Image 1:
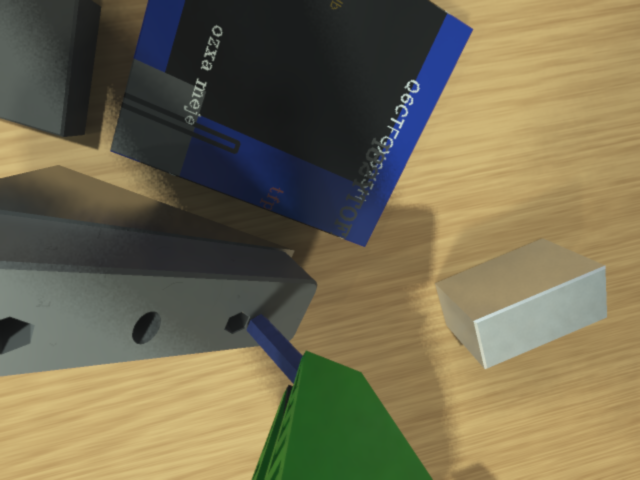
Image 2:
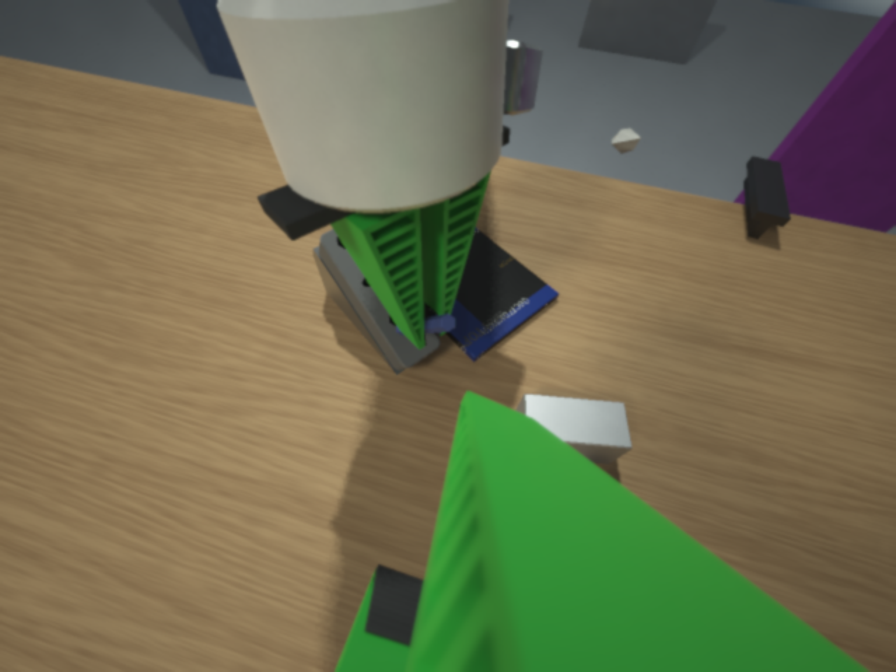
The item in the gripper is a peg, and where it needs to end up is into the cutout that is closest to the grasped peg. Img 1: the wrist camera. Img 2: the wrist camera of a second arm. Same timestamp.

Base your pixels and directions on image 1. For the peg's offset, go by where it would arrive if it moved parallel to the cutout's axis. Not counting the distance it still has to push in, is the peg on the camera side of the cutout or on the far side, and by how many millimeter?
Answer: On the far side, 4.8 mm.

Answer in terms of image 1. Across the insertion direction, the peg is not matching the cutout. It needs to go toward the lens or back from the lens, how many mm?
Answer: Toward the lens, 4.8 mm.

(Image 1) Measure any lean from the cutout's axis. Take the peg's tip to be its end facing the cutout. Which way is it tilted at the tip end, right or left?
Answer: left

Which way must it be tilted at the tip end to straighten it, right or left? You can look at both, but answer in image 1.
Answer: right

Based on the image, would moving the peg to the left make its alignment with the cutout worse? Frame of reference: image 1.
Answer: No

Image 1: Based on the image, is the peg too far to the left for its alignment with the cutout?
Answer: No

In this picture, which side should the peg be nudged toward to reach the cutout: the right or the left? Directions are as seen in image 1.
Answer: It should be nudged toward the left.

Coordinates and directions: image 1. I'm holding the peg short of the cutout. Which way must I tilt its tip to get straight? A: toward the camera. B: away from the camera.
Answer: B
